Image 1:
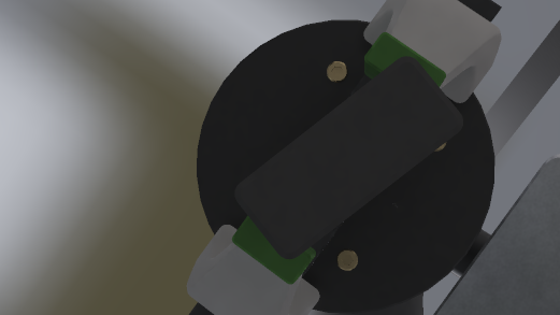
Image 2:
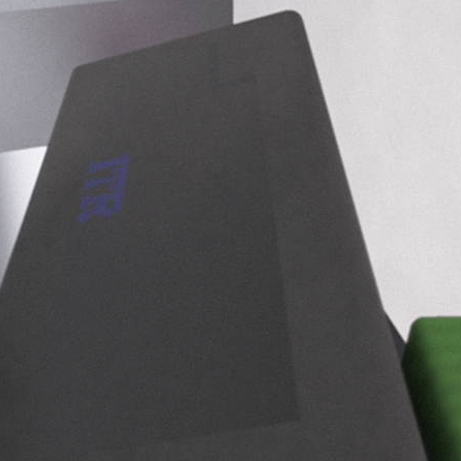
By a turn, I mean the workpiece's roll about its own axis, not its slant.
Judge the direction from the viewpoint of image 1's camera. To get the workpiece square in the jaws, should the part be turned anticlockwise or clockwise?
Anticlockwise

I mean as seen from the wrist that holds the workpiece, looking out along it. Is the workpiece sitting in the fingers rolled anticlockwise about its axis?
Yes

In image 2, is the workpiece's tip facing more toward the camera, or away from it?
Away

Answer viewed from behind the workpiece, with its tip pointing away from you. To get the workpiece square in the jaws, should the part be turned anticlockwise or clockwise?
Clockwise
